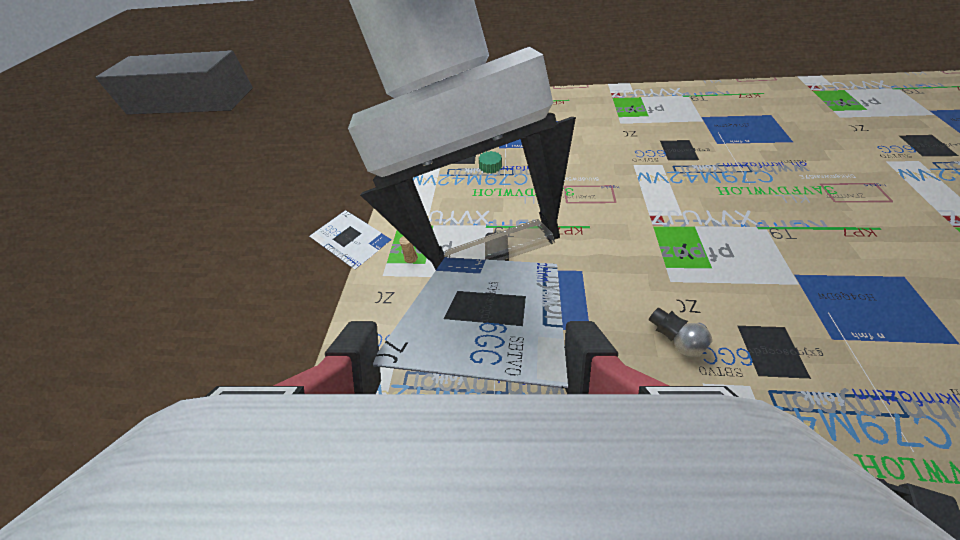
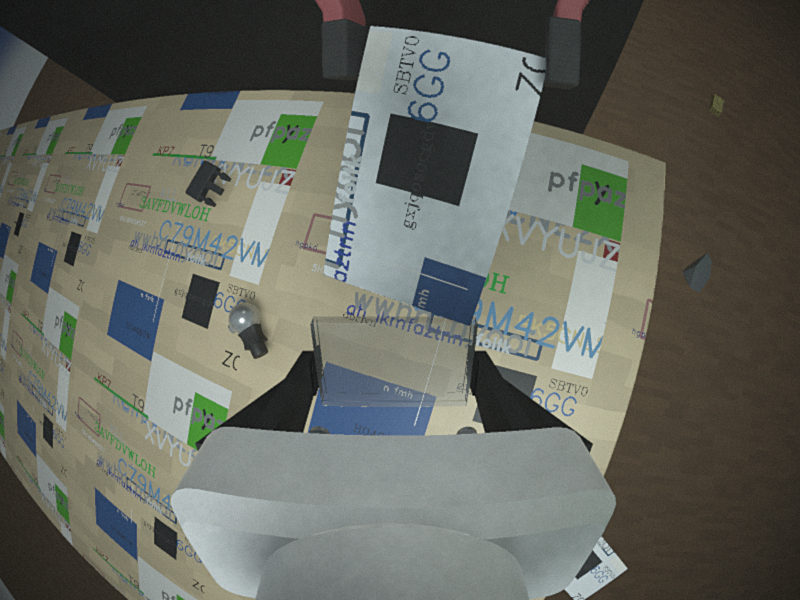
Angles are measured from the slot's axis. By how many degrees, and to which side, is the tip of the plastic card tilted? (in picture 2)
12° to the left
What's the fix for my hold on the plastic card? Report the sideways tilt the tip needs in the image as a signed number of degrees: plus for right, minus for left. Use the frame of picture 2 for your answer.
12°
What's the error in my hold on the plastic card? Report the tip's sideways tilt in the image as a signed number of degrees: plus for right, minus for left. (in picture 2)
-12°
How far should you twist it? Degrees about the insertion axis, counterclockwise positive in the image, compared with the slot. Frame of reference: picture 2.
+19
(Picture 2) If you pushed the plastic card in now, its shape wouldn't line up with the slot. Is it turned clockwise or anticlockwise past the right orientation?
It's turned clockwise past it.
